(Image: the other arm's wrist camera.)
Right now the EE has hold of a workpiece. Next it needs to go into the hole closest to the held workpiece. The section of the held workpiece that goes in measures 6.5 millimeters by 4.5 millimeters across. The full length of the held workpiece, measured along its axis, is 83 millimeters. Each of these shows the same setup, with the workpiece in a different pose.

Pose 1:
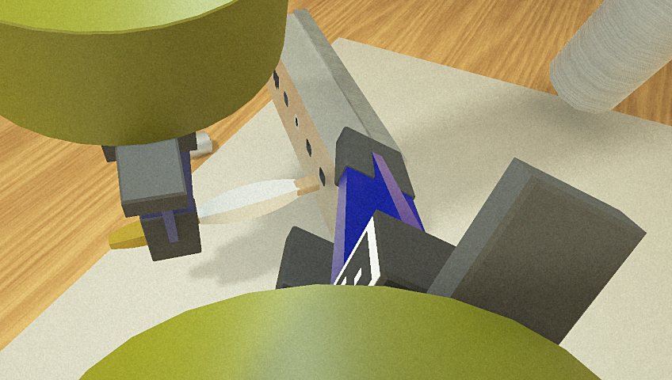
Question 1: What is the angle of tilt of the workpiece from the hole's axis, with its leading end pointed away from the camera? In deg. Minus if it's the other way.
-2
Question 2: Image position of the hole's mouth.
[322, 176]
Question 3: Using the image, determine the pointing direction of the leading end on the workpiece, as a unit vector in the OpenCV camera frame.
[0.93, -0.28, 0.23]

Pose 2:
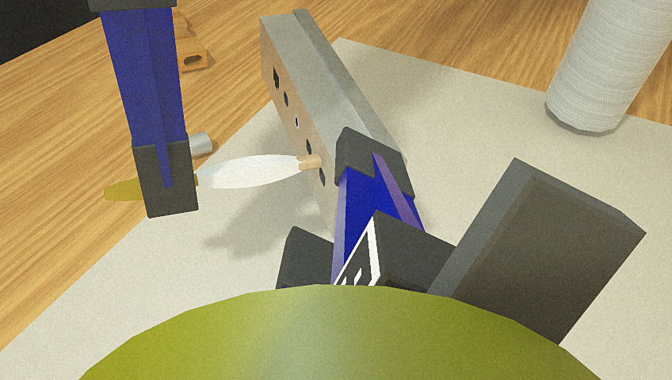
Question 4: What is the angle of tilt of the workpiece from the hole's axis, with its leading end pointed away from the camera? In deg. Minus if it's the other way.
0
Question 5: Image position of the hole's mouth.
[322, 176]
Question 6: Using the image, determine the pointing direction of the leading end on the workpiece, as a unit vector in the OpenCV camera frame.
[0.95, -0.16, 0.27]

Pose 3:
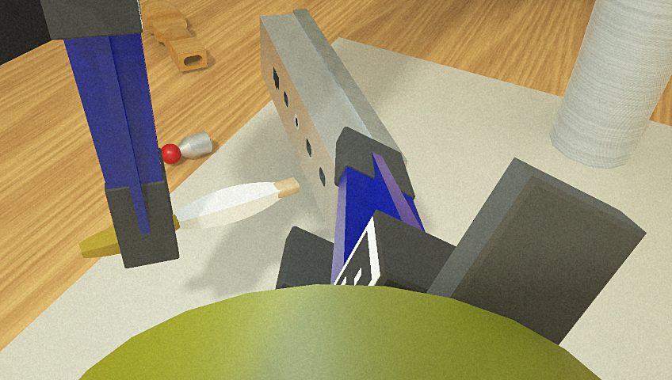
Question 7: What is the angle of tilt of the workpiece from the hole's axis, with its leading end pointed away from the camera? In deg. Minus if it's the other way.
10
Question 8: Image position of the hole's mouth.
[322, 176]
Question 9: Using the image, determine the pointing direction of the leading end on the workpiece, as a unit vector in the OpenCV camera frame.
[0.86, -0.28, 0.43]

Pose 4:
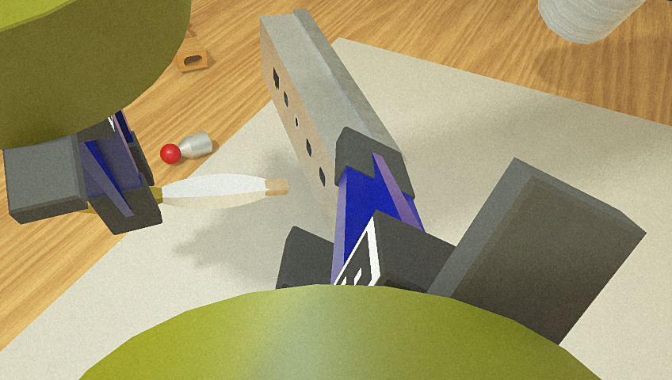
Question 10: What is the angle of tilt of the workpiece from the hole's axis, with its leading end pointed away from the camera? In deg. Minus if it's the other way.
3
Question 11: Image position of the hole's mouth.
[322, 176]
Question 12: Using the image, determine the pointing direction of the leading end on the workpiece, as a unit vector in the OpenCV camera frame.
[0.94, -0.07, 0.32]
